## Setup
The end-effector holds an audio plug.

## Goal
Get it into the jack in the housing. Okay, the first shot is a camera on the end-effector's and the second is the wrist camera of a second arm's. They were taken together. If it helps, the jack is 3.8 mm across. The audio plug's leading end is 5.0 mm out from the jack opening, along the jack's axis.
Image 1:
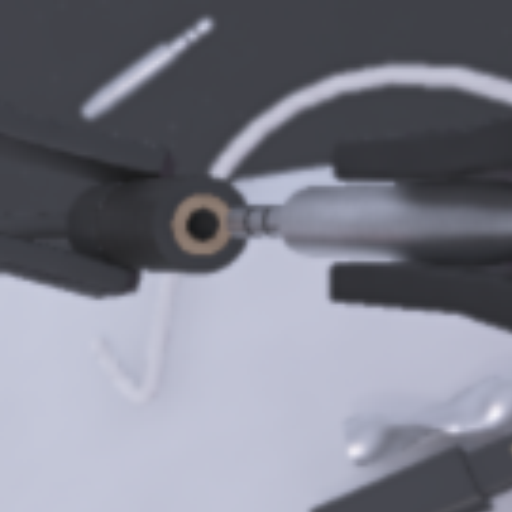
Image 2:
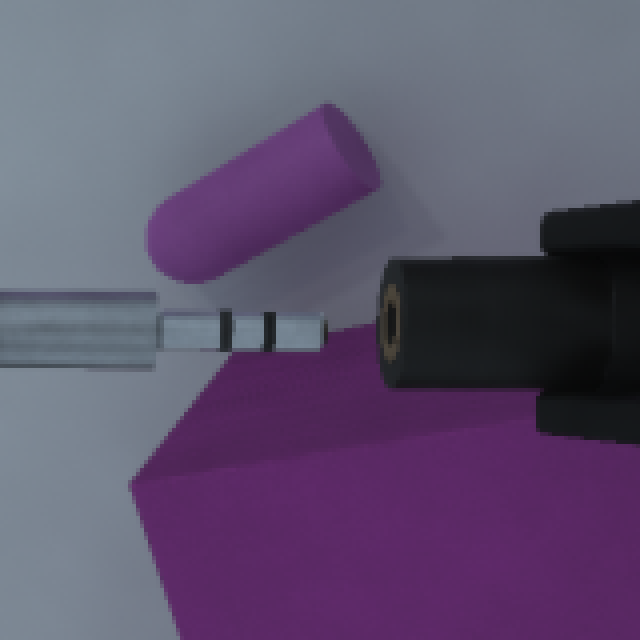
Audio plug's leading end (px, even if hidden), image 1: [238, 221]
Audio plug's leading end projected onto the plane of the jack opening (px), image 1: [215, 221]
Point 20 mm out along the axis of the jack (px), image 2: [143, 324]
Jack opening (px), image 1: [202, 224]
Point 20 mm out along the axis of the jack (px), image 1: [305, 223]
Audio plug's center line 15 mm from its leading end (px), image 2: [142, 330]
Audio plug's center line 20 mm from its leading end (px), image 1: [349, 221]
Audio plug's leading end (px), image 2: [325, 332]
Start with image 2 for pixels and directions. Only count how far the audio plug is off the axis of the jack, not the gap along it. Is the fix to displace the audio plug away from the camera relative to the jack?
No
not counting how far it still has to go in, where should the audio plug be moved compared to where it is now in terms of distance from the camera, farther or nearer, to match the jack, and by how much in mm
nearer, 1 mm
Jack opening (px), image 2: [391, 323]
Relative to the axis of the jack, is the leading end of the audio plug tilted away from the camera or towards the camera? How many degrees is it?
0 degrees
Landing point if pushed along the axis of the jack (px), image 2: [387, 332]
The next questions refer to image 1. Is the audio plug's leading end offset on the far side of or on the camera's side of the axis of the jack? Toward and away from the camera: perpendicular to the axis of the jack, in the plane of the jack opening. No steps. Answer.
Far side
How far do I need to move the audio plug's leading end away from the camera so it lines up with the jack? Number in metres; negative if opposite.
-0.001
